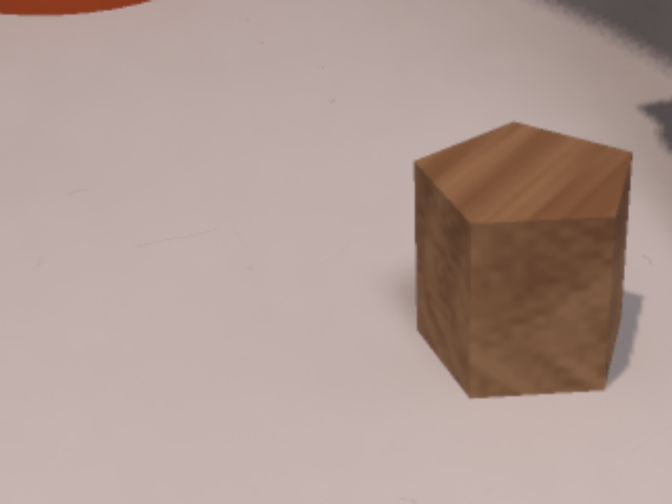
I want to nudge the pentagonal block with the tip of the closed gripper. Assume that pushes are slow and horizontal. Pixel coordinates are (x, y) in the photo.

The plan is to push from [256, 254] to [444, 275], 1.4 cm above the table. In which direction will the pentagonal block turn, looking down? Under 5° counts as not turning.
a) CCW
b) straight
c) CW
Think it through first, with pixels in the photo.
In the photo, it goes mostly right.
The center of mass is at [526, 260]. Projected to the push's height, it's at [526, 284].
The push's line passes through the center of mass.
Pushing right, through the center of mass, slides it with almost no turn.
Answer: b
